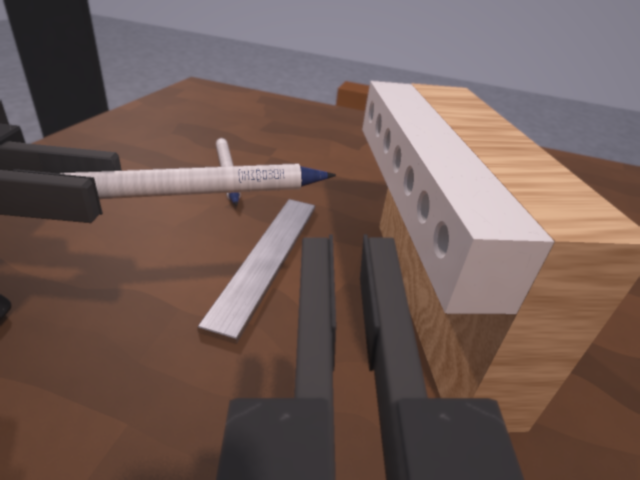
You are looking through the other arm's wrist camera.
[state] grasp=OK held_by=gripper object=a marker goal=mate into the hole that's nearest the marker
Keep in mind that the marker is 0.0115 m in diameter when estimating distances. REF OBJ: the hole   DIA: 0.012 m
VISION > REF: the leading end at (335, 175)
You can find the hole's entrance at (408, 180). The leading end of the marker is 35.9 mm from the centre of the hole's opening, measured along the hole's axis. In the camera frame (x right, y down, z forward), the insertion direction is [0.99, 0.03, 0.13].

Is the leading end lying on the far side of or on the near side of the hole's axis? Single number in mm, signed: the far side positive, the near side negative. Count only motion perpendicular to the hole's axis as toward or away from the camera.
-0.5

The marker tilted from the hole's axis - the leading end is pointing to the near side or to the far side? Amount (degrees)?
Far side, 5°

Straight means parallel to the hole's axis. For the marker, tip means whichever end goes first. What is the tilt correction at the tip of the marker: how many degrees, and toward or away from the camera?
5° toward the camera

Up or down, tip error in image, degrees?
Up 5°

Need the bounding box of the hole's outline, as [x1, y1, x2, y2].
[404, 168, 413, 193]

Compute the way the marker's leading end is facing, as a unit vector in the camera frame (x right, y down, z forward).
[0.98, -0.07, 0.20]

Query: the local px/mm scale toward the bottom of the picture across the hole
2.1

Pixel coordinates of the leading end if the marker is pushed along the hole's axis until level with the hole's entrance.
(409, 178)

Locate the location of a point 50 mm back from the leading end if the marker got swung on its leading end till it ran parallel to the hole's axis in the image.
(227, 169)
